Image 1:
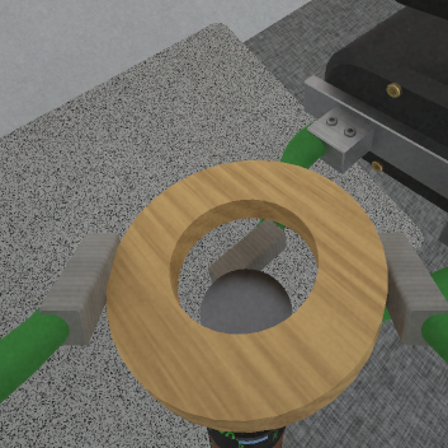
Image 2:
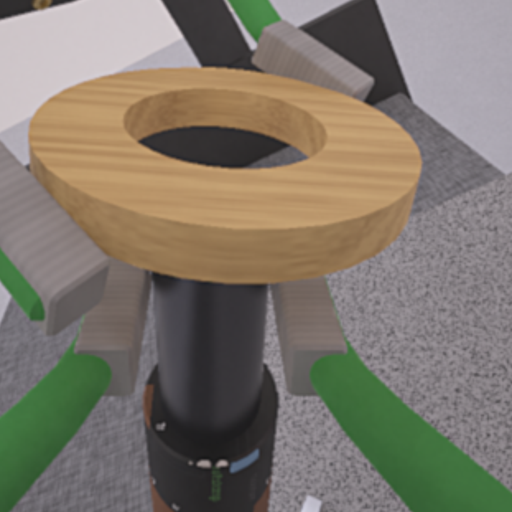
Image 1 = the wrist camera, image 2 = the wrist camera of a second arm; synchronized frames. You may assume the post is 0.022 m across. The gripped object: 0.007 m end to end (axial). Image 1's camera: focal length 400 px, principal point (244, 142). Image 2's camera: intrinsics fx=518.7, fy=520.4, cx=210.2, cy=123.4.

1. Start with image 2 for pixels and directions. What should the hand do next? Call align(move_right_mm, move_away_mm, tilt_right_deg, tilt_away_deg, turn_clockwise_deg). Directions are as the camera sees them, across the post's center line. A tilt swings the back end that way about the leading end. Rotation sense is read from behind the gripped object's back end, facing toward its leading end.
align(-1.7, 1.7, -4, -6, 0)
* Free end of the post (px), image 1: (246, 310)
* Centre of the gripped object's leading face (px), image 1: (247, 275)
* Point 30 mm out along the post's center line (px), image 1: (246, 234)
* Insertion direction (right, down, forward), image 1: [0.00, 0.75, 0.66]
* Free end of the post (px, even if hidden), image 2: (210, 213)
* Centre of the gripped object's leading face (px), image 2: (221, 163)
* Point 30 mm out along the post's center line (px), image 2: (210, 50)
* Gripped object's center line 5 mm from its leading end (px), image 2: (224, 135)
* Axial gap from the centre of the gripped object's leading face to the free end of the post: 11.4 mm
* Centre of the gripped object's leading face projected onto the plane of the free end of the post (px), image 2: (220, 220)
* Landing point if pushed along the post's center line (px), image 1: (247, 300)
